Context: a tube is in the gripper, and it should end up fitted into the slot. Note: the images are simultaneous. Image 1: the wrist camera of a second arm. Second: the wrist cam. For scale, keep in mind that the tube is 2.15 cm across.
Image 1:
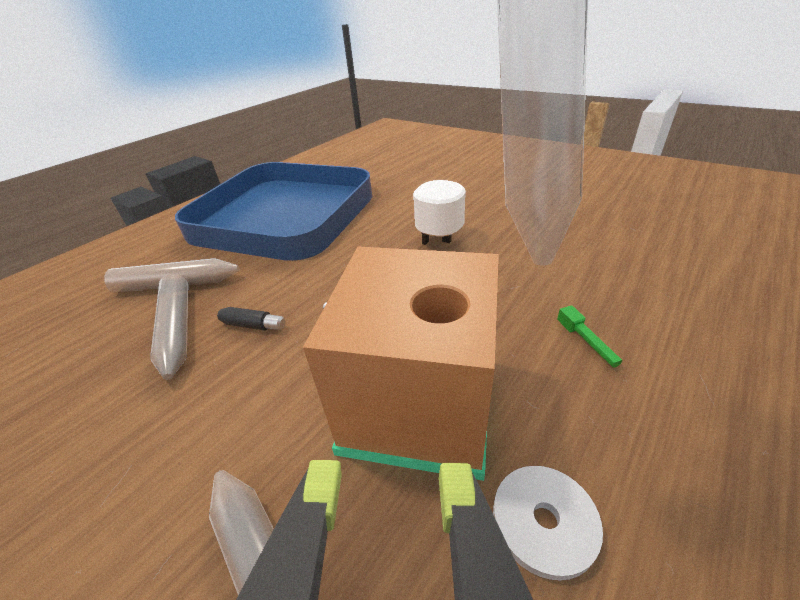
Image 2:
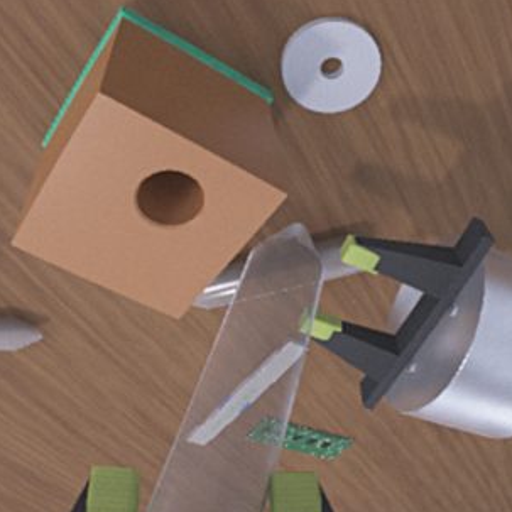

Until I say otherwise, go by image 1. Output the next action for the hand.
Swing the tube's rear end 8 degrees to the right and 16 degrees toward the viewer, pivoting on its tip. Move the tube 36.4 mm to the left and 23.8 mm away from the viewer. Then push it straight in.
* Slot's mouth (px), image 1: [439, 302]
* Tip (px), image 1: [543, 262]
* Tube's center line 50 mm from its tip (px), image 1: [541, 86]
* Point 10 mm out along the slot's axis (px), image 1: [439, 285]
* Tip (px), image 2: [297, 230]
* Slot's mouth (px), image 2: [170, 200]
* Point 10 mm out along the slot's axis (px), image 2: [169, 217]
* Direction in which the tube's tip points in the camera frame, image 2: [0.27, -0.55, 0.79]
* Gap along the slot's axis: 40.5 mm
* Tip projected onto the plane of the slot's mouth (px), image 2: [282, 158]
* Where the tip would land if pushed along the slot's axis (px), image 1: [525, 349]

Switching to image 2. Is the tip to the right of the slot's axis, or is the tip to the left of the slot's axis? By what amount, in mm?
Right, 41.0 mm

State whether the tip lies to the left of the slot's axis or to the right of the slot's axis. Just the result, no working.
Right

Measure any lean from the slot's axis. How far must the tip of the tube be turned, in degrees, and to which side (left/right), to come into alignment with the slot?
17 degrees, left
